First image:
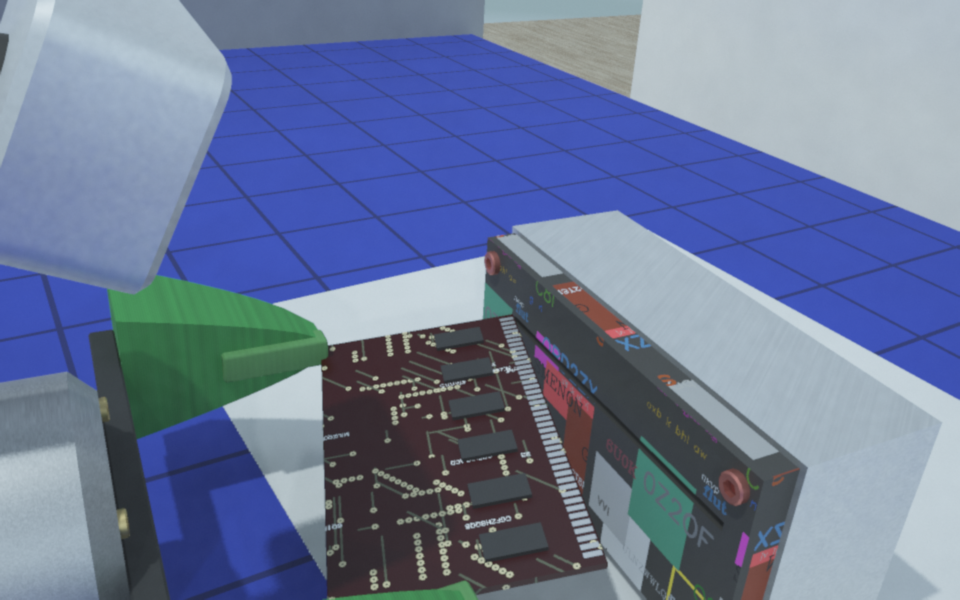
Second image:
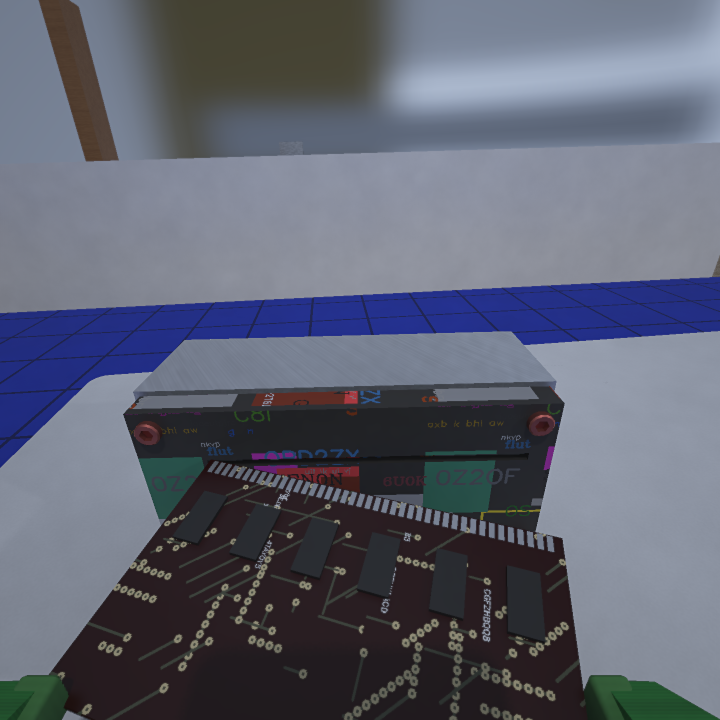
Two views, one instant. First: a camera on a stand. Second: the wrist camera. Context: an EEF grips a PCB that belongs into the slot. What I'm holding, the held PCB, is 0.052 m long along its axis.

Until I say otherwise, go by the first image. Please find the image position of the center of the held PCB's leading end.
(551, 417)
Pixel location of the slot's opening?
(600, 405)
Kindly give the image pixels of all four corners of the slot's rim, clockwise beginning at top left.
(516, 317), (719, 518), (717, 526), (516, 325)
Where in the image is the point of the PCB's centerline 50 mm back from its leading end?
(332, 457)
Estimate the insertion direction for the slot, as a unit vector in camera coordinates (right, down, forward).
[0.90, -0.16, 0.41]
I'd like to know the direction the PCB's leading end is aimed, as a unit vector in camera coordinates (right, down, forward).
[0.98, -0.16, 0.11]
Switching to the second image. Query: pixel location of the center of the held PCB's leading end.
(368, 496)
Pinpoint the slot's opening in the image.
(367, 460)
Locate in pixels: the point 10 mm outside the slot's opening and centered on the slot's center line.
(368, 486)
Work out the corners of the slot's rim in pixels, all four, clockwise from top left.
(212, 460), (523, 453), (522, 459), (213, 466)
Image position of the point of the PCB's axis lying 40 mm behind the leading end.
(306, 696)
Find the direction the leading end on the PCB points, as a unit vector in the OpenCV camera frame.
[0.27, -0.55, 0.79]
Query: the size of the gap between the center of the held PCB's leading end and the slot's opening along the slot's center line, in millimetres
13.3 mm
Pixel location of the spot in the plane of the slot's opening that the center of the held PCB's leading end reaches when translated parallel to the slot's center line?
(367, 459)
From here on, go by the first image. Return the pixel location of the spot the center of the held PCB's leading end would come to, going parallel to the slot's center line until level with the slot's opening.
(600, 404)
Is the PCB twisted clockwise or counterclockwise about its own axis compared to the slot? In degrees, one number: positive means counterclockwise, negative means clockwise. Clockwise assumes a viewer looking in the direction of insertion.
-2
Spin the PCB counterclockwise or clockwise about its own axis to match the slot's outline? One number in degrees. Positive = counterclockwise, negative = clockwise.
2
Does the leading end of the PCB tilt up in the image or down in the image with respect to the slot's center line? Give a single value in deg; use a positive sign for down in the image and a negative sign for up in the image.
4
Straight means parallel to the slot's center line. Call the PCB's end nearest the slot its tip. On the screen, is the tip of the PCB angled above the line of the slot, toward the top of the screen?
No
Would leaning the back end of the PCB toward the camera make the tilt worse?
No
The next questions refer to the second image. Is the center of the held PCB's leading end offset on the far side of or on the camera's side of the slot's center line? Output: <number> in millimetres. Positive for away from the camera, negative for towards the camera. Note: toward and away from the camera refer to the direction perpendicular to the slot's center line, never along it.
-0.1
